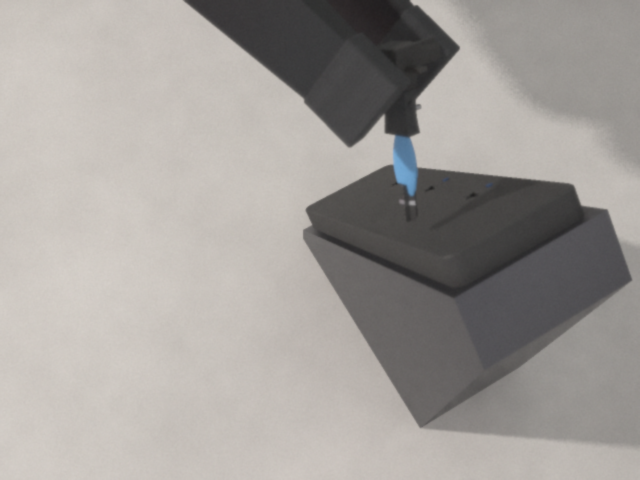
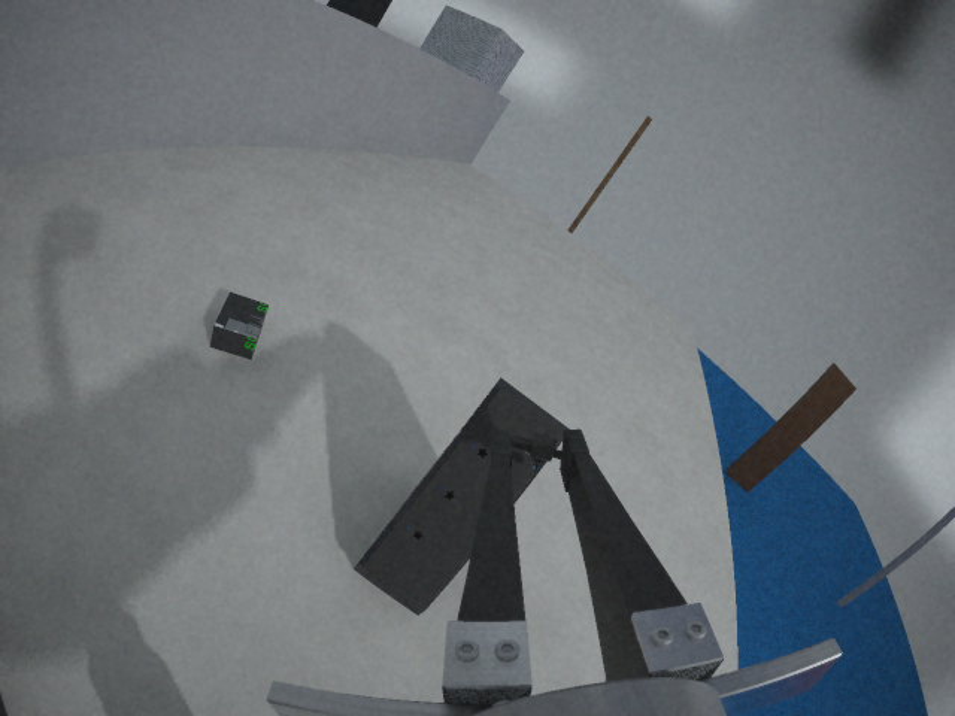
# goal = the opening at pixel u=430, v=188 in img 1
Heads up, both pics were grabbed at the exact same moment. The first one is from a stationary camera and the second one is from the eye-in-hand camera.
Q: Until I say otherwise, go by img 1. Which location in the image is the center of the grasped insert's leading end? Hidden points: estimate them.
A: [410, 219]
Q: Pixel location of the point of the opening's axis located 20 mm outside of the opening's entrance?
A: [406, 129]
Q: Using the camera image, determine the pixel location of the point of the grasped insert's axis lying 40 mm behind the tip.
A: [395, 63]
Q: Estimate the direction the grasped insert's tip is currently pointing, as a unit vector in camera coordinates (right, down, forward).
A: [0.13, 0.90, 0.41]
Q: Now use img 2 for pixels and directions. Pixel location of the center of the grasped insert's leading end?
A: [534, 465]
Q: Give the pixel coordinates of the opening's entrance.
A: [449, 495]
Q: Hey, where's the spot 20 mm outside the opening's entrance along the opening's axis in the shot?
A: [446, 505]
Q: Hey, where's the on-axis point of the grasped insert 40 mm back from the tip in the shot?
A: [542, 449]
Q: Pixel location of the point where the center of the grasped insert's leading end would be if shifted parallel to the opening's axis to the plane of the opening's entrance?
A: [533, 464]
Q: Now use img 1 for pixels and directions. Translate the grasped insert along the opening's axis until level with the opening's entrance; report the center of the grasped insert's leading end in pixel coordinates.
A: [418, 238]
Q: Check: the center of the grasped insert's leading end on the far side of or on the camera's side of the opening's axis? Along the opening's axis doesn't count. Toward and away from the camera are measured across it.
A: camera's side
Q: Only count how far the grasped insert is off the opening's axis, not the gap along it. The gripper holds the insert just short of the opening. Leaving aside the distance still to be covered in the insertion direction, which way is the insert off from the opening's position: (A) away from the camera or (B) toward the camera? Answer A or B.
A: B
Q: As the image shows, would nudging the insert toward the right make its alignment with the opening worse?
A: No
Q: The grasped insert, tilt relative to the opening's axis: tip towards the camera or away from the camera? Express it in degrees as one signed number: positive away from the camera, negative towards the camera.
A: 8
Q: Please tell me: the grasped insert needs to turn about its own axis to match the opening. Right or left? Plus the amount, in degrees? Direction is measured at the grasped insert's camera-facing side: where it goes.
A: Can't tell exactly from this view: probably between 29 deg left and 1 deg left. I'd look again from closer, or from another side.
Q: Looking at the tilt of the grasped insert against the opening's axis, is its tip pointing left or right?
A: left
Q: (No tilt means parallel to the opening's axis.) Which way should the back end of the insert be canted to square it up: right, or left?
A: It should be canted left.
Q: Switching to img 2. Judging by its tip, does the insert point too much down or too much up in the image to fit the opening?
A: down
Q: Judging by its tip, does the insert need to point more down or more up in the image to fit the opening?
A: up
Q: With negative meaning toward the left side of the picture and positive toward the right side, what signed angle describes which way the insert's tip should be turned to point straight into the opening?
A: -2°
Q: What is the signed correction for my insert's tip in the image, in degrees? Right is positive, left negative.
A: -2°
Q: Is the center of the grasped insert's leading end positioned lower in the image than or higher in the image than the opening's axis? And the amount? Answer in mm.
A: higher, 15 mm
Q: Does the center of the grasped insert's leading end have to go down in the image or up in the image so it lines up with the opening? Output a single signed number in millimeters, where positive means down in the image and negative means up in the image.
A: 15
